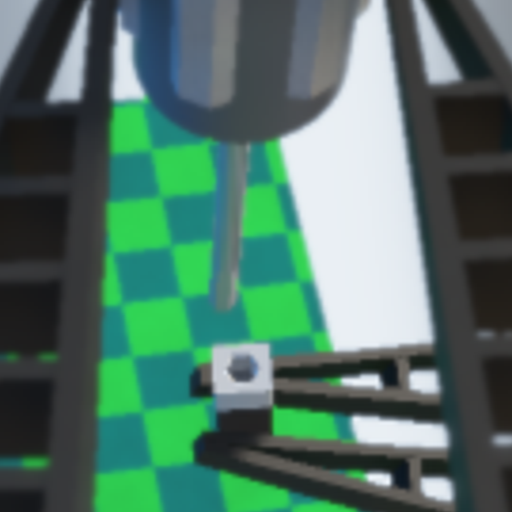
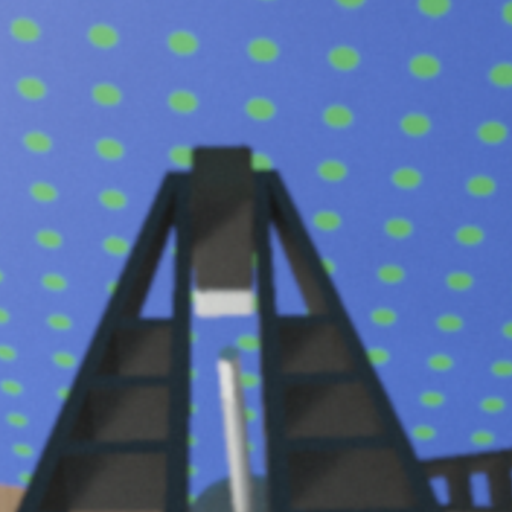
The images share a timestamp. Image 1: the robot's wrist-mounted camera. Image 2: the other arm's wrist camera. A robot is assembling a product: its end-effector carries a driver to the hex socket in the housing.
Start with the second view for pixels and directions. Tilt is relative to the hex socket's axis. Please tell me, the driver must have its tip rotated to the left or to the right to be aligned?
To the right.

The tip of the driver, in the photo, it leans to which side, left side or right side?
left

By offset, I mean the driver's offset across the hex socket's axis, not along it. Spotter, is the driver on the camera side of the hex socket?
No

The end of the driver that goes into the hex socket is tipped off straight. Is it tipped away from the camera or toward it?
away

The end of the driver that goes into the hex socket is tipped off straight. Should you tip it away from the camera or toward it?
toward

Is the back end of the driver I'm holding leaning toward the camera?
Yes.
